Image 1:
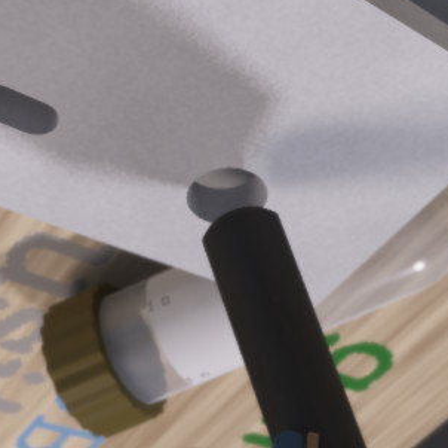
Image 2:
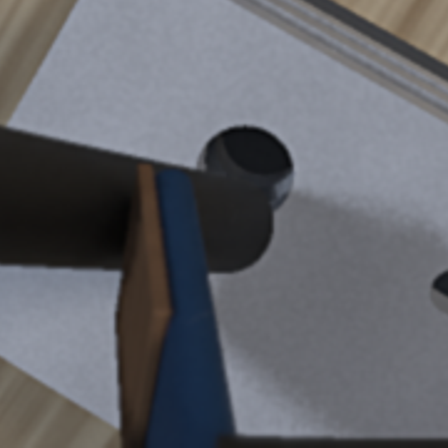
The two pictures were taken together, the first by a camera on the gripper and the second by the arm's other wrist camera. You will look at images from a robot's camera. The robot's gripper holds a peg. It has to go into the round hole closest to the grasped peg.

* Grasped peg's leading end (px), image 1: [237, 221]
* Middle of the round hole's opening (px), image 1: [227, 196]
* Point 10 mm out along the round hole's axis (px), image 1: [233, 250]
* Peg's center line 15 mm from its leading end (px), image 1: [275, 323]
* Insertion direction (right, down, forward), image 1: [-0.18, -0.76, 0.63]
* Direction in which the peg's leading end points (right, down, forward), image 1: [-0.36, -0.88, 0.32]
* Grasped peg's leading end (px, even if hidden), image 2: [231, 225]
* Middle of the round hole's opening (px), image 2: [244, 173]
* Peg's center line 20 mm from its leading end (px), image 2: [156, 217]
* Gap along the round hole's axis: 8.5 mm
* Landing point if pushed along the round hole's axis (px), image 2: [240, 207]
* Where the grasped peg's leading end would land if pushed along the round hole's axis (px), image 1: [232, 176]

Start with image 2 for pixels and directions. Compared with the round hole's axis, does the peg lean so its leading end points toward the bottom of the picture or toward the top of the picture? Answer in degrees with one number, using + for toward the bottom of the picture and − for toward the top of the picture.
16.0

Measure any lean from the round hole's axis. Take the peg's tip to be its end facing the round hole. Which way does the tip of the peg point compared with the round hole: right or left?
Right

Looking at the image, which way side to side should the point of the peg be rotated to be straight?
Left

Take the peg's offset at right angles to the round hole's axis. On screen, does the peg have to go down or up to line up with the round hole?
Up

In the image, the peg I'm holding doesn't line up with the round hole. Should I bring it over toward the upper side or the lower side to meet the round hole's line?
upper

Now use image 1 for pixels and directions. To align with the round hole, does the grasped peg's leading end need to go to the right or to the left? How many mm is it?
1.0 mm left

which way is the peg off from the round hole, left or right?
right
